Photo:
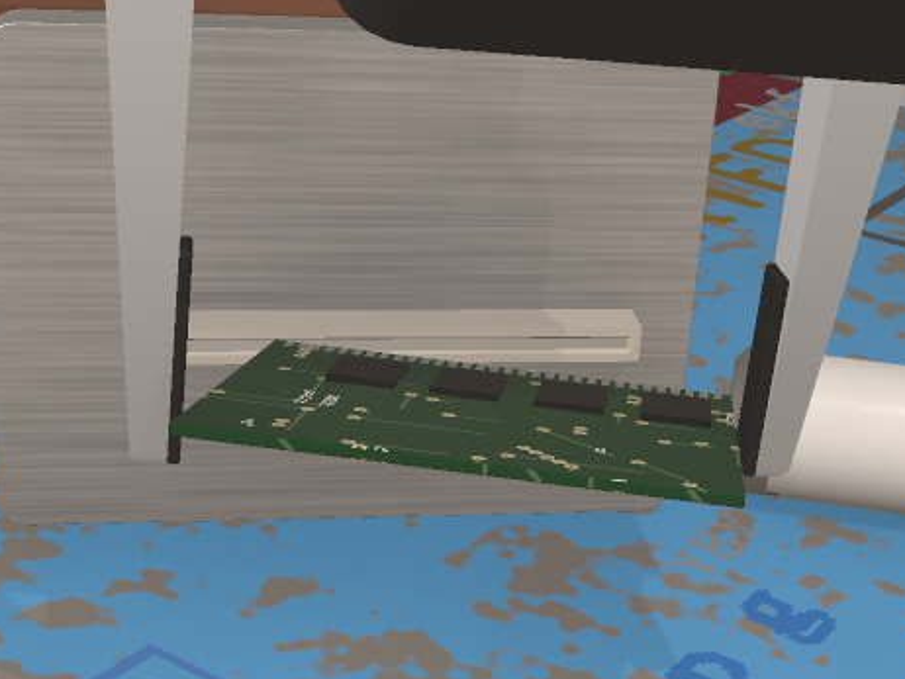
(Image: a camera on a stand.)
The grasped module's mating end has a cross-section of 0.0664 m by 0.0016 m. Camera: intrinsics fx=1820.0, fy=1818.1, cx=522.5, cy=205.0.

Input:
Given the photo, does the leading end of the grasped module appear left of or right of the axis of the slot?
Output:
Right
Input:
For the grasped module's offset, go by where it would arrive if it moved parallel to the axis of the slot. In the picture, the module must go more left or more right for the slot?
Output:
More left
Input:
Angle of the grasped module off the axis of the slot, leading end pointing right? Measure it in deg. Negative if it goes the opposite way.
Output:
10
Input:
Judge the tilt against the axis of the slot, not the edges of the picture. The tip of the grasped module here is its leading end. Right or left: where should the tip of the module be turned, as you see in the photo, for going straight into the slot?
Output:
left
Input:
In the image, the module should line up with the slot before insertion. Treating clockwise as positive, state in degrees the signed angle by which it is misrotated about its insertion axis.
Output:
+3°
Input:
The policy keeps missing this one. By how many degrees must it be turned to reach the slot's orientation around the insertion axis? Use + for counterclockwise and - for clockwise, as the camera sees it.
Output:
3°
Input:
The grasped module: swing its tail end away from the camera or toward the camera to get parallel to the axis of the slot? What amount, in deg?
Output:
19° away
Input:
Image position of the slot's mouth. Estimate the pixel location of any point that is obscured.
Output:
(411, 345)
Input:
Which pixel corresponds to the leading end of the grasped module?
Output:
(500, 372)
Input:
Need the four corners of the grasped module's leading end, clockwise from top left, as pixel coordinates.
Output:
(284, 340), (722, 394), (721, 405), (283, 351)
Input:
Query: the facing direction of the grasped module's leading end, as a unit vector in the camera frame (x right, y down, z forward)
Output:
[0.08, -0.10, 0.99]
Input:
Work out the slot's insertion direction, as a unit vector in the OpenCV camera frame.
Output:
[-0.17, -0.35, 0.92]
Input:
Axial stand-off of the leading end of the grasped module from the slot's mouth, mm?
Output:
11.9 mm
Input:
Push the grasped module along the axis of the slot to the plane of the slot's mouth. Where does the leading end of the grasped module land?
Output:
(488, 338)
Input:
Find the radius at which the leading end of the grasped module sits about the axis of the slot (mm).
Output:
11.6
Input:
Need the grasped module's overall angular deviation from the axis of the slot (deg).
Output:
21
